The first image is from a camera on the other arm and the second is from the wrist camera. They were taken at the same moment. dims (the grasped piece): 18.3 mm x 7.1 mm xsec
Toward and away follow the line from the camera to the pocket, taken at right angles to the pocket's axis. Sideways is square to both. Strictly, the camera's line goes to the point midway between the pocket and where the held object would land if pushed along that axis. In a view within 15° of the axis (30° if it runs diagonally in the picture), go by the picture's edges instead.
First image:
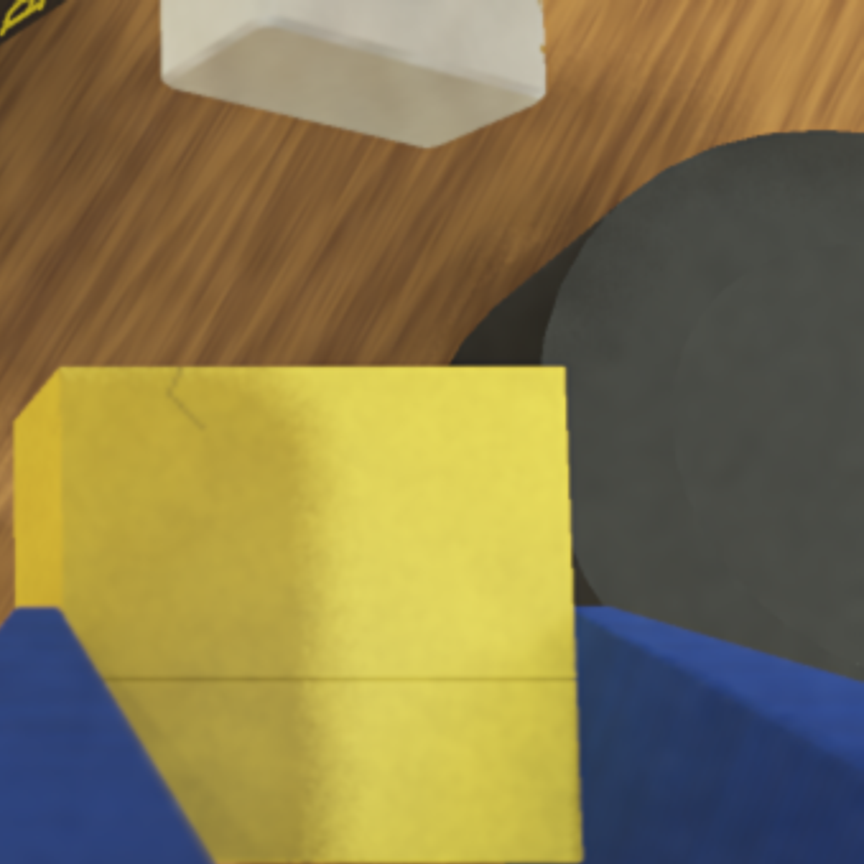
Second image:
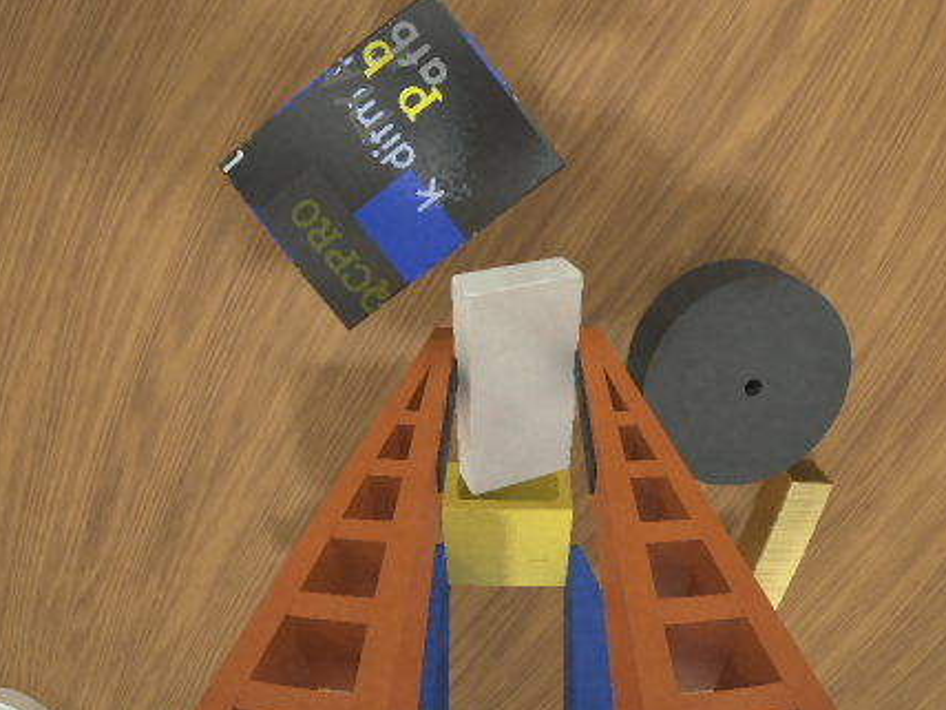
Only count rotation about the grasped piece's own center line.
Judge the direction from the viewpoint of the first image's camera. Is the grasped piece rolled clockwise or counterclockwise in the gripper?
Clockwise
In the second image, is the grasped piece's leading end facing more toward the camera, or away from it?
Away
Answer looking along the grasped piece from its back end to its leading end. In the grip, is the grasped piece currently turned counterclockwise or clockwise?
Counterclockwise
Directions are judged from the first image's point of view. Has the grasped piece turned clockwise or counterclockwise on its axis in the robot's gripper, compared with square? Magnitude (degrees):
Clockwise, 25°
